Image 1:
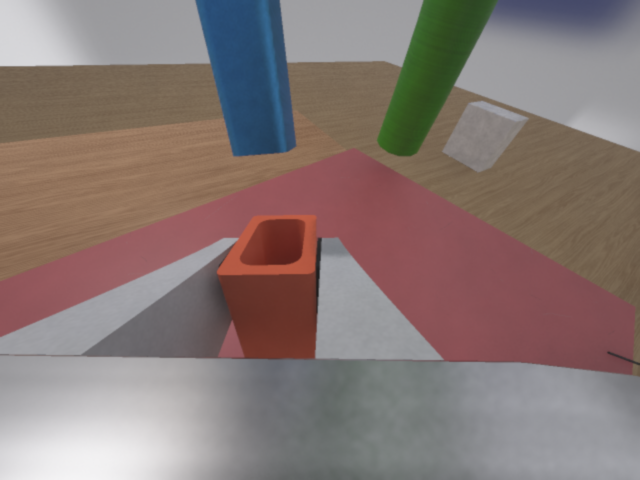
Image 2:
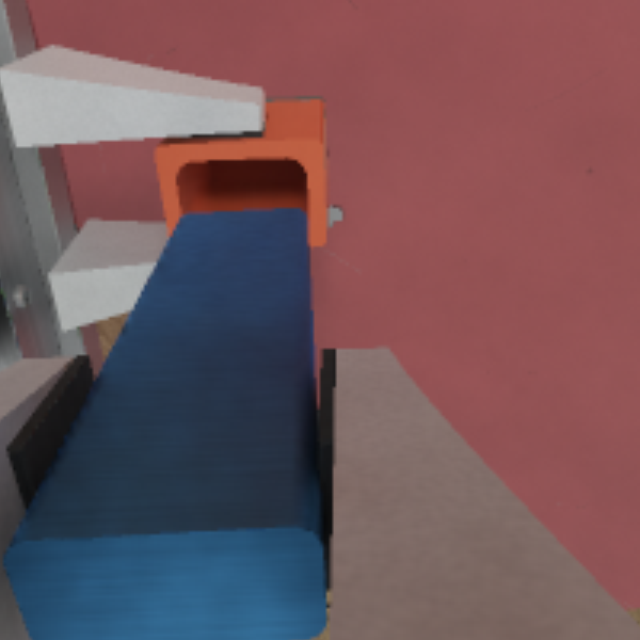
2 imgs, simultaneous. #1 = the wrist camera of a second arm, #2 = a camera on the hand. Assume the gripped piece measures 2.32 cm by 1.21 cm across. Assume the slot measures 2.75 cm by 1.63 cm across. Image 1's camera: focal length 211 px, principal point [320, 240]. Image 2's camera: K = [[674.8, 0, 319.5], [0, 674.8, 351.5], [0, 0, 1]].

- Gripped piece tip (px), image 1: [269, 150]
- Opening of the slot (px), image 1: [277, 237]
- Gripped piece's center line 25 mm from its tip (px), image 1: [247, 18]
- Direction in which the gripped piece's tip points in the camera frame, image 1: [0.07, 0.89, 0.46]
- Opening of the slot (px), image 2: [243, 198]
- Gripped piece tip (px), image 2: [245, 243]
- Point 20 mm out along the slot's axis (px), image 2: [231, 233]
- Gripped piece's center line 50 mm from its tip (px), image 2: [215, 384]
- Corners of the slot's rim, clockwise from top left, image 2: [172, 162], [306, 156], [310, 232], [184, 236]
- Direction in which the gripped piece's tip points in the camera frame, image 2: [-0.03, -0.47, 0.88]
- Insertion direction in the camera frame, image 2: [0.02, -0.52, 0.85]
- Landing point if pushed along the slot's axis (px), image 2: [257, 198]
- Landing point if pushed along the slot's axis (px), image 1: [279, 233]
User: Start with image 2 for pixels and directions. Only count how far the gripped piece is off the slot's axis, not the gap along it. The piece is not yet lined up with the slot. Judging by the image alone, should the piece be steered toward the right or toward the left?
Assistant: Toward the left
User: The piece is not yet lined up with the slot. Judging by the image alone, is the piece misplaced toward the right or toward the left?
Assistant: Toward the right
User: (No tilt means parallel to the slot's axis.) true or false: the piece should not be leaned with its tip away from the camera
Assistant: true
